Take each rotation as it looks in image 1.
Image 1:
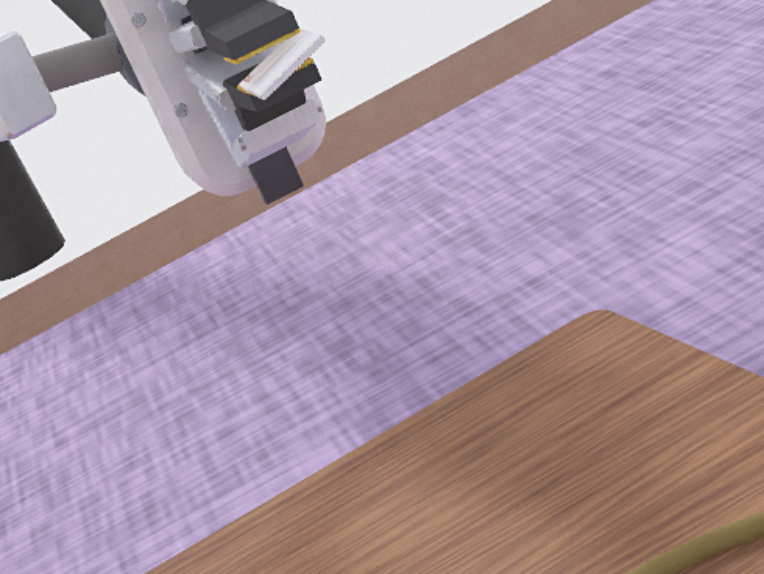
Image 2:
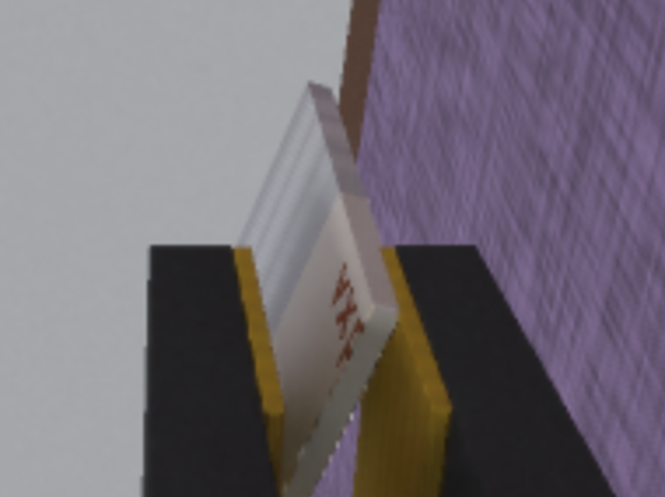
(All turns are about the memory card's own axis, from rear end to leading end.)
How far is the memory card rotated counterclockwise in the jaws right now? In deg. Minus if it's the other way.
18
